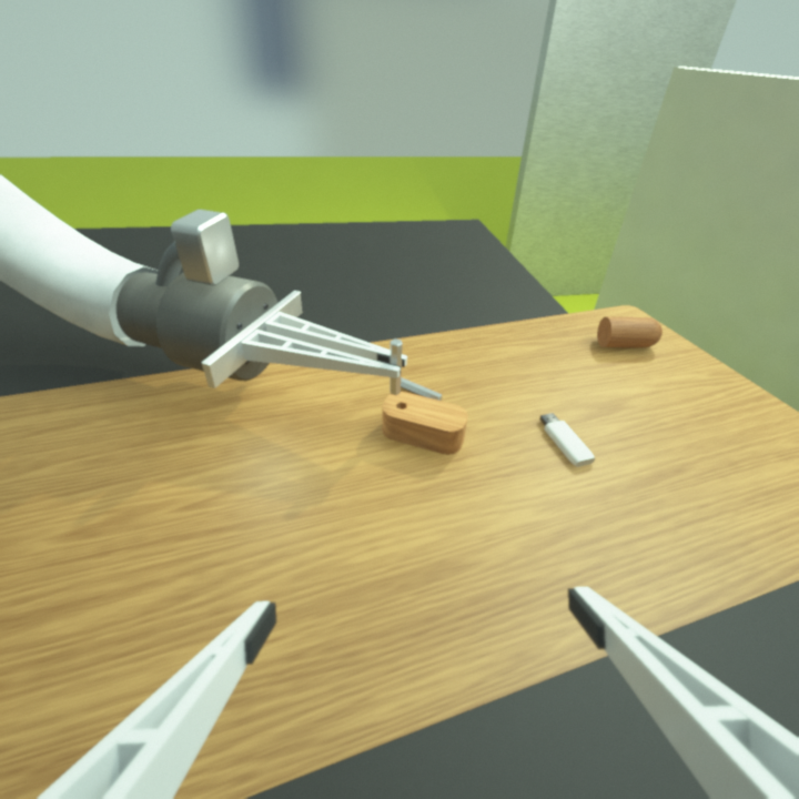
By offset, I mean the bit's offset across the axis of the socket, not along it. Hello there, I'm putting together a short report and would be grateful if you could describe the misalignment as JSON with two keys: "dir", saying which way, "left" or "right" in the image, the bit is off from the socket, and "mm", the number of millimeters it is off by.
{"dir": "left", "mm": 5.4}

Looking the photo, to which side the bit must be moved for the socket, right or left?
Right
